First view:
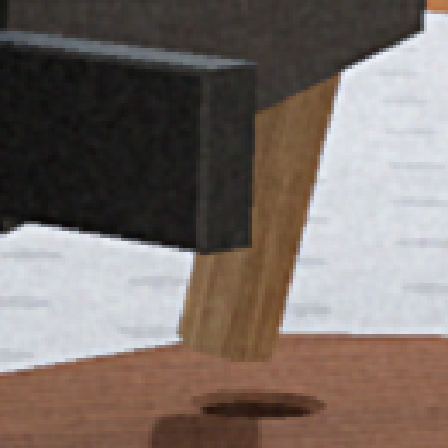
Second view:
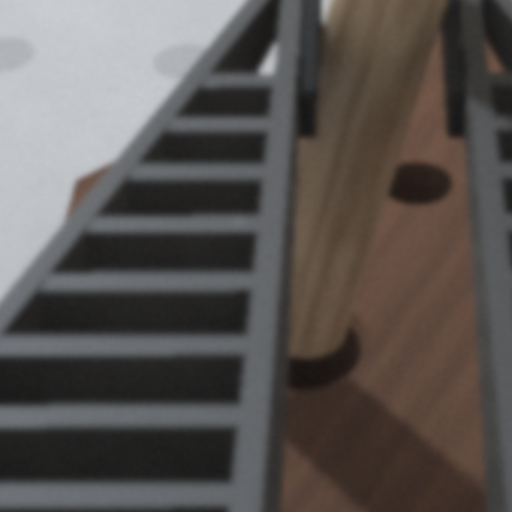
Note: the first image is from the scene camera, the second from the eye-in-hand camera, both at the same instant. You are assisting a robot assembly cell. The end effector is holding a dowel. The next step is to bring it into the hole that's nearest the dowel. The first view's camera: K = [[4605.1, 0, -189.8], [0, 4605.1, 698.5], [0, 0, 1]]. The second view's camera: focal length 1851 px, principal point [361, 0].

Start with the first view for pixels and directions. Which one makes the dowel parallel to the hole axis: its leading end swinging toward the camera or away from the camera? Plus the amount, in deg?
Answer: 9° toward
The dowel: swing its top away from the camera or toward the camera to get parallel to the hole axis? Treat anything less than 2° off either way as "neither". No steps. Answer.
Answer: Away
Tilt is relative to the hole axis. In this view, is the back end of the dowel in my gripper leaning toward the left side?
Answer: No
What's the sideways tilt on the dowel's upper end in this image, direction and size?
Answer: Right, 11°
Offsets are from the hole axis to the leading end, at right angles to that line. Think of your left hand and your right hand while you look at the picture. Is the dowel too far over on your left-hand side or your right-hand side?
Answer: It's too far over on the left-hand side.
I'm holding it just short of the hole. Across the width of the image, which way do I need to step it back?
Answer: To the right.
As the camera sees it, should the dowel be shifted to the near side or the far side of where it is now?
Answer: the far side
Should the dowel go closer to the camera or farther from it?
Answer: Farther
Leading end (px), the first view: [225, 342]
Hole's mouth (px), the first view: [257, 404]
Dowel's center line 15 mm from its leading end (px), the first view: [260, 197]
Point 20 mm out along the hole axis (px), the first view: [264, 200]
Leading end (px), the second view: [295, 322]
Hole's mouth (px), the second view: [303, 343]
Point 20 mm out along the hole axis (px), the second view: [297, 182]
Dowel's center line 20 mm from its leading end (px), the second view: [342, 158]
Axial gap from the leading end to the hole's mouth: 6.6 mm
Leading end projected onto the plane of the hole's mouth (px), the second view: [297, 374]
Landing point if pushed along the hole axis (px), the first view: [223, 409]
